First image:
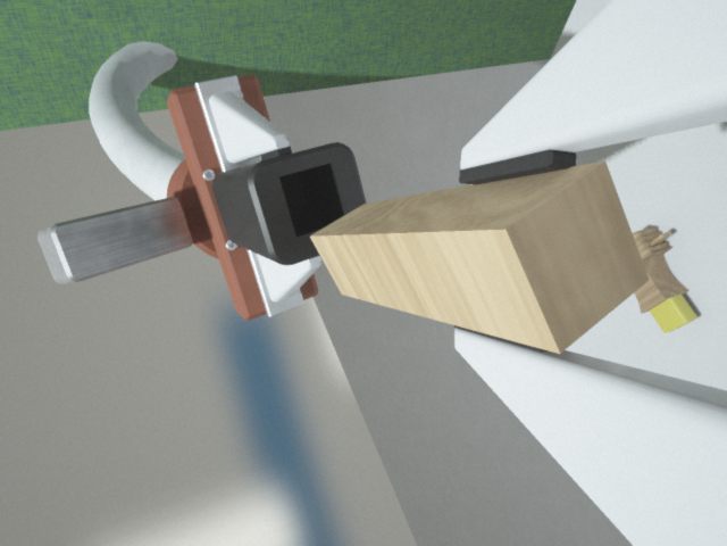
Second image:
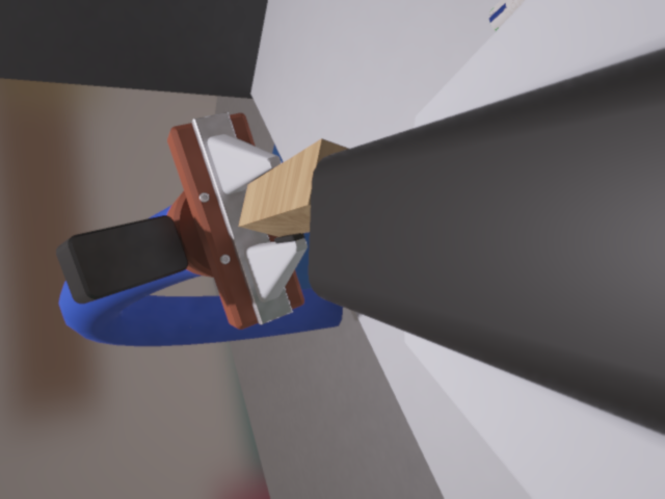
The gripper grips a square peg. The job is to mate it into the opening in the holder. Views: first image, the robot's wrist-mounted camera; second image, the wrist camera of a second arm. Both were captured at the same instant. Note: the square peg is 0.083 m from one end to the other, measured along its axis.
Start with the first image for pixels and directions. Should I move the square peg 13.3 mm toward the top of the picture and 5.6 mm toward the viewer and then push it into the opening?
Not yet. Tilt the square peg's tail end 4 degrees toward the bottom of the picture, pivoting on its tip. Roll it 12 degrees clockwise, as seen from its tail end. Then make that move, and slide it straight in.
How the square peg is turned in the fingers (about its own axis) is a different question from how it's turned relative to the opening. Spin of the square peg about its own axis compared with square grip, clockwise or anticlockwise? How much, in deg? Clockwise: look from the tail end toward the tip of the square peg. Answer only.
Anticlockwise, 31 degrees
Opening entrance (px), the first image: (316, 199)
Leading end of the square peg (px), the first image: (353, 248)
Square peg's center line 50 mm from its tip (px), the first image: (449, 252)
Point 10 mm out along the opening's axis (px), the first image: (327, 199)
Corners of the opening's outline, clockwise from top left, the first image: (279, 177), (335, 161), (350, 219), (296, 237)
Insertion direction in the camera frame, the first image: [-0.41, -0.14, 0.90]
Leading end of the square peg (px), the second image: (345, 181)
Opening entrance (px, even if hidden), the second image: (381, 235)
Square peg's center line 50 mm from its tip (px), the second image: (287, 202)
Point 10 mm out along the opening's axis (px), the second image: (362, 233)
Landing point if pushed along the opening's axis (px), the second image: (383, 174)
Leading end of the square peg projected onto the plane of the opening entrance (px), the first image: (327, 242)
